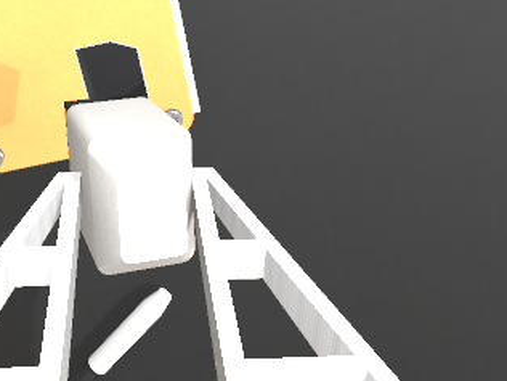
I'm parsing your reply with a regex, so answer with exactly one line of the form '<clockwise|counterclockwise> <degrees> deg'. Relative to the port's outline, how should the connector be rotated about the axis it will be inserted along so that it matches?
counterclockwise 11 deg

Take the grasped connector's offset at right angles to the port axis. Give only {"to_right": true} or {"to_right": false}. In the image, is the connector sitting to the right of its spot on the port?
{"to_right": false}

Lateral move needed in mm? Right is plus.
2.9 mm

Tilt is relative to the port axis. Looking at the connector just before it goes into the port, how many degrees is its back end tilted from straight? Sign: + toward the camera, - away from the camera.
+12°

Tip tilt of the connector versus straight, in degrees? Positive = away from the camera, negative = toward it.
+12°

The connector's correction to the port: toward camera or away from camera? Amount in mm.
Toward camera, 4.7 mm.

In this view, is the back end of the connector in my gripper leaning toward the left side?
No

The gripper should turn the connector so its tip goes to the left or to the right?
So the tip goes to the right.

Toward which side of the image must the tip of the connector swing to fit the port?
Right
